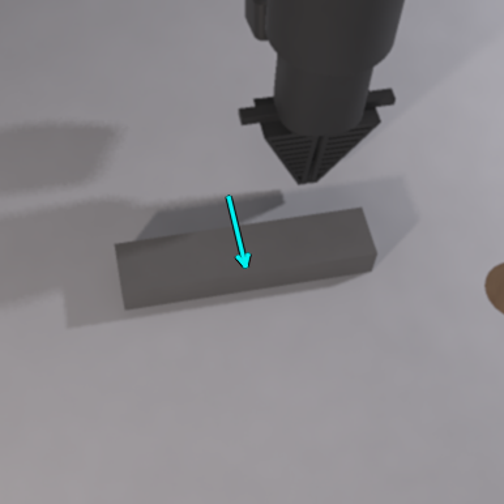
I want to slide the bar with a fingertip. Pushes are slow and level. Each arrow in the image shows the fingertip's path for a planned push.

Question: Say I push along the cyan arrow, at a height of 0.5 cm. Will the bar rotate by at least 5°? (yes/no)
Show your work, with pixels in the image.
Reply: The push goes from (228, 197) to (245, 265).
In the image, it goes mostly down.
The center of mass is at (245, 258). Projected to the push's height, it's at (244, 262).
The push's line passes through the center of mass.
Pushing down, through the center of mass, slides it with almost no turn.
Answer: no
